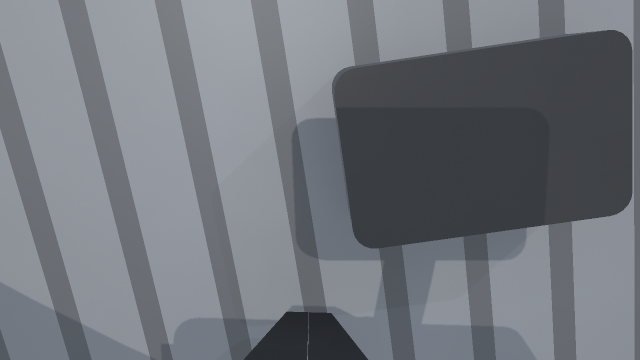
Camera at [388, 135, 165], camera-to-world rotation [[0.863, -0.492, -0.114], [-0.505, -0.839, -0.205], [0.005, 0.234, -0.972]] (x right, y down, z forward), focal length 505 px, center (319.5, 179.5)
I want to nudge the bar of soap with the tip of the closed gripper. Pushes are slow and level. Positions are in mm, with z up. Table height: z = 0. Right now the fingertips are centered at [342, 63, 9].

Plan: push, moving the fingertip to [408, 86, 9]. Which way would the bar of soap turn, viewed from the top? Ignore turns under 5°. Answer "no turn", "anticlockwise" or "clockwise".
clockwise
